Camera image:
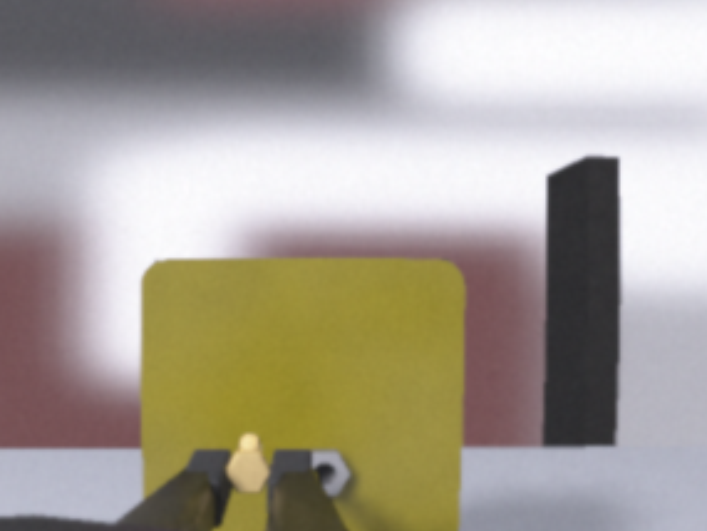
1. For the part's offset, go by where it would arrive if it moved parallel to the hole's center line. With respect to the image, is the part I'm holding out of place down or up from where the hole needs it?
up
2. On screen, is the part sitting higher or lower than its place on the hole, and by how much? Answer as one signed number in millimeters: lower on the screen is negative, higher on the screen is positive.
+13.3 mm
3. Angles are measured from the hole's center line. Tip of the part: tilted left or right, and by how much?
Left by 2.3°
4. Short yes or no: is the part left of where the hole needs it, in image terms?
Yes
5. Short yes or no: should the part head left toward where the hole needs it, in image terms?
No
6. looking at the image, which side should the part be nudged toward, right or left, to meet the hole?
right
